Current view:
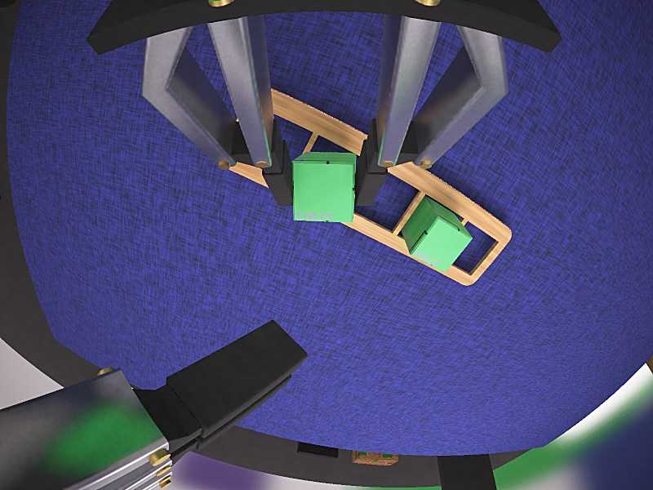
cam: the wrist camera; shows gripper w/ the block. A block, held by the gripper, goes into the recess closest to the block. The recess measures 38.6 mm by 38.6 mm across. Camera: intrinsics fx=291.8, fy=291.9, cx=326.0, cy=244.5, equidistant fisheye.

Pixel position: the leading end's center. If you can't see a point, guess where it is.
x=330, y=176

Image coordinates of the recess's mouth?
x=331, y=172

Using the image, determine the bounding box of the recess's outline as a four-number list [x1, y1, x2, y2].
[293, 134, 370, 208]

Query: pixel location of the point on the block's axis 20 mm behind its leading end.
x=327, y=183

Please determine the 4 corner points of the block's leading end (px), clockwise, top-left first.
x=307, y=153, x=354, y=154, x=353, y=199, x=308, y=197

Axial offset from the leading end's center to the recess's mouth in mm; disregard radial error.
8 mm

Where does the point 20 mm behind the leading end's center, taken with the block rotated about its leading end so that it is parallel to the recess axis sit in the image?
x=329, y=186

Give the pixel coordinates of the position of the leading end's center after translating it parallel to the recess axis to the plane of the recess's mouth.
x=331, y=173

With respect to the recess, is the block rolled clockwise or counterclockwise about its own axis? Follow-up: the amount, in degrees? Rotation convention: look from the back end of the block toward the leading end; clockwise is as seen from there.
27° counterclockwise

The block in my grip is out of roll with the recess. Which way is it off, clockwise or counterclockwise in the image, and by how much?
Counterclockwise, by 27°.

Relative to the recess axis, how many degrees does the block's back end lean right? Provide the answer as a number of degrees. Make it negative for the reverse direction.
-4

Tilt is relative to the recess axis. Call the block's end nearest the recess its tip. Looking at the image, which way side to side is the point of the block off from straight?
Right

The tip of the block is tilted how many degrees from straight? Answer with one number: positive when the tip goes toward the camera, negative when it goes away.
-5°

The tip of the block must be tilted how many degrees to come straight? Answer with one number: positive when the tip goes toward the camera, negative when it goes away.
+5°
